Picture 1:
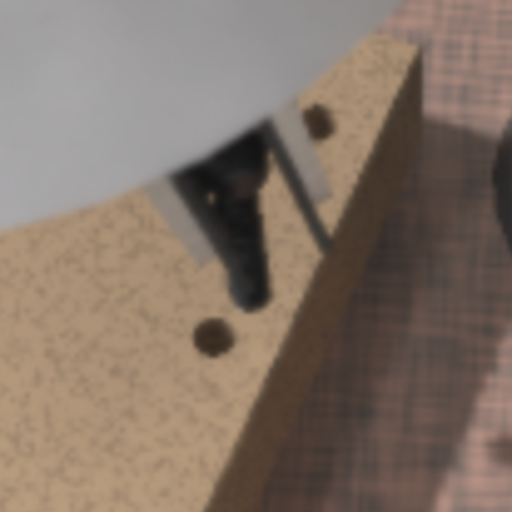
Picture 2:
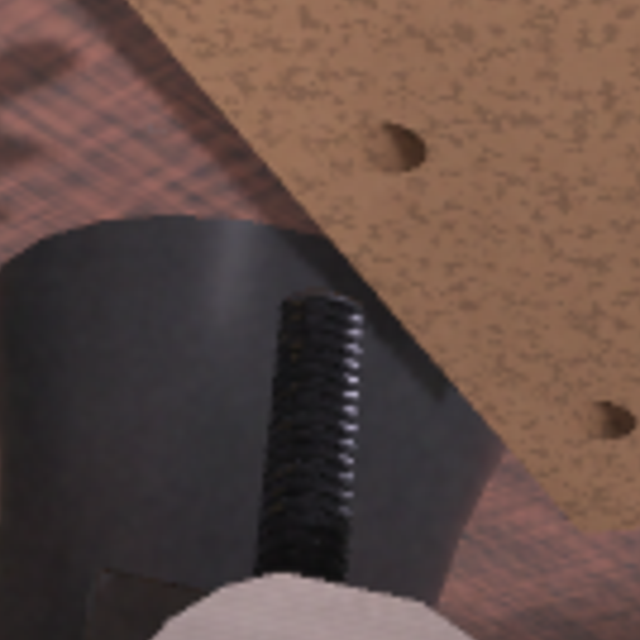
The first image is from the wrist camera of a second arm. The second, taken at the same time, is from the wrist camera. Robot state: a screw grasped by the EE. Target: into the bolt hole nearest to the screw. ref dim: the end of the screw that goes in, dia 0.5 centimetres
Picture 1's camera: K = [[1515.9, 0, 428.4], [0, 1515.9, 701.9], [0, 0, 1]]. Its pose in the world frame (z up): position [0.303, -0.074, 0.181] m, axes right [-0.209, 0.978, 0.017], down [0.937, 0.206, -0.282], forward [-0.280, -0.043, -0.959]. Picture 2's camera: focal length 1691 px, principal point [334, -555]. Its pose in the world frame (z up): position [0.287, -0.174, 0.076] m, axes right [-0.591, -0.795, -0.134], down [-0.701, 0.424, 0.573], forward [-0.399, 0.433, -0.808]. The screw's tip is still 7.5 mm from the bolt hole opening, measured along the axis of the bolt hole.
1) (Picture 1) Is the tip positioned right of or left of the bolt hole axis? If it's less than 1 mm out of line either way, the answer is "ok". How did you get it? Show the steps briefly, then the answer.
Tip at [251, 295], bolt hole at [214, 337]
Gap along the axis ≈ 7.5 mm
Pushed straight in, it lands at [257, 329]
Its miss has a component of 43.6 px right
Scale that way ≈ 8.37 px/mm
Offset = 43.6 / 8.37 = 5.2 mm
So: right

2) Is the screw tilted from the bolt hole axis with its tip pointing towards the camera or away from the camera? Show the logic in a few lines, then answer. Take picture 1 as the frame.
If it were straight, the screw would be seen about 32° from end-on
It's seen about 36° from end-on
Its rear end leans 36 - 32 = 4° away from the camera, so its tip points towards the camera
So: towards

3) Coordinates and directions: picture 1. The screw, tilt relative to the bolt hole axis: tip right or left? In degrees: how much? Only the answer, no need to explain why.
left, 1°
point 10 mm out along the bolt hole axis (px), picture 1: [203, 292]
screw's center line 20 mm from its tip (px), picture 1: [233, 178]
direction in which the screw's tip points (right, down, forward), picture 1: [-0.02, 0.35, 0.94]
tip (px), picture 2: [323, 308]
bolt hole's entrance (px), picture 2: [383, 147]
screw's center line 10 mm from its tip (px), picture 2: [306, 503]
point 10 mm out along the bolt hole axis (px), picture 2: [362, 316]
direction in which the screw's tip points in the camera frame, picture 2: [0.08, -0.62, 0.78]
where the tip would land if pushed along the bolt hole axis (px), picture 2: [340, 185]
